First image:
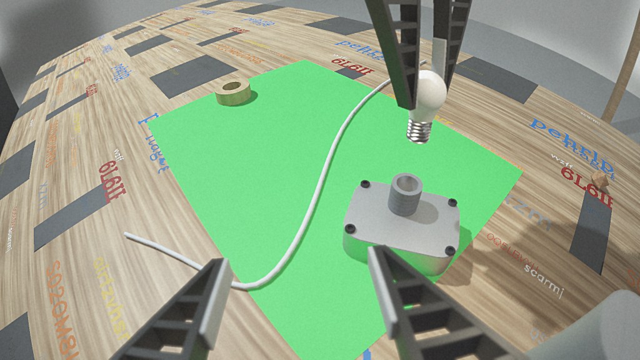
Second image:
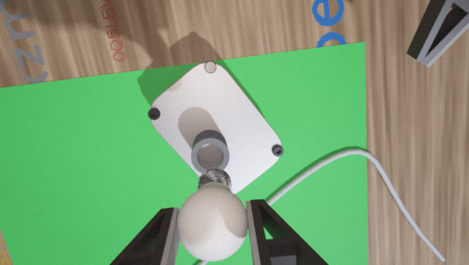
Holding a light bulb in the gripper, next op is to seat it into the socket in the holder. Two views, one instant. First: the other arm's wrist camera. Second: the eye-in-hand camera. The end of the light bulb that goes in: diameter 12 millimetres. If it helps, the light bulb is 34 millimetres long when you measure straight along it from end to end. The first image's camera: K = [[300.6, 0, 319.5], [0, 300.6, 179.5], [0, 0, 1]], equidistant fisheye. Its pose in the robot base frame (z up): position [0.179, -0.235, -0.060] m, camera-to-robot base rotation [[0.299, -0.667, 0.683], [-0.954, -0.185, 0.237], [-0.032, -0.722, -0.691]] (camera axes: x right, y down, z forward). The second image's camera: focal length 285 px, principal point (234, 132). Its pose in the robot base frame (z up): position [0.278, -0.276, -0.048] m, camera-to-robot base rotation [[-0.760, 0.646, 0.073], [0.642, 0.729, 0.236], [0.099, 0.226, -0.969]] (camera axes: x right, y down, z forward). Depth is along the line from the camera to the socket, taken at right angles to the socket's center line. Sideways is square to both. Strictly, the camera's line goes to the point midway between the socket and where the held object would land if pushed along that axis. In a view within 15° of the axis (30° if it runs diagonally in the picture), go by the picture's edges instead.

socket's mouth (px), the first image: (407, 183)
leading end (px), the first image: (417, 138)
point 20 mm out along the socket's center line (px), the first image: (413, 155)
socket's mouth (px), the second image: (210, 156)
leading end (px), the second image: (215, 182)
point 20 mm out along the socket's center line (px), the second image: (211, 172)
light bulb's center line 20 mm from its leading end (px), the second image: (213, 213)
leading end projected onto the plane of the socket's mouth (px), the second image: (212, 155)
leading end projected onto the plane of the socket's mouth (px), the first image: (407, 185)

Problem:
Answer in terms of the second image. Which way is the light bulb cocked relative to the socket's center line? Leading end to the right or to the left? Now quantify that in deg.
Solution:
4 degrees right

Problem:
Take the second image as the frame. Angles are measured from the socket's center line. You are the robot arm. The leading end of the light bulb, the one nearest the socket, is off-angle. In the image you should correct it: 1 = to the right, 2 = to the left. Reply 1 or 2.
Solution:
2

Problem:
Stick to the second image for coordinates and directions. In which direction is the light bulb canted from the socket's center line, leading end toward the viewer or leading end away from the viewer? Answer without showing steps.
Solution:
toward

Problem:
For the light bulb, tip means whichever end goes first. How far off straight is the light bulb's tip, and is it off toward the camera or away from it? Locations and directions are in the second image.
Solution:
4°, toward the camera

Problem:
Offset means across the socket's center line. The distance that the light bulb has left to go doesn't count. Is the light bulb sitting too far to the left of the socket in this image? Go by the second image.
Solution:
No

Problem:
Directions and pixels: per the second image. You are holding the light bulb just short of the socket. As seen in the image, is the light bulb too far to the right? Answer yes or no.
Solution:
Yes

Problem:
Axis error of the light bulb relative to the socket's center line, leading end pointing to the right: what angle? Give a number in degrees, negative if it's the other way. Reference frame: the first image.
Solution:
+1
